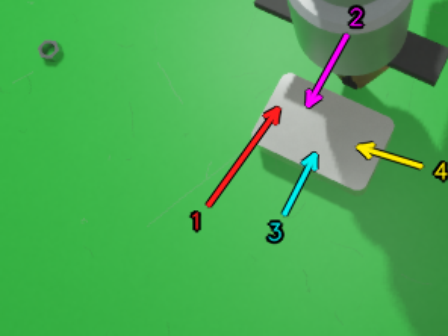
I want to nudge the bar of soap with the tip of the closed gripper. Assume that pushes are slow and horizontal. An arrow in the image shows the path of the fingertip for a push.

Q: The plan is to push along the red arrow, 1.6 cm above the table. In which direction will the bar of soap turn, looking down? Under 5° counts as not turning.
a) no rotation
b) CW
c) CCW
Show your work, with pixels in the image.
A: The push goes from (208, 204) to (277, 109).
In the image, it goes mostly up.
The center of mass is at (324, 135).
The push's line passes left of the center of mass.
Pushing up, left of the center of mass, turns it clockwise.
Answer: b
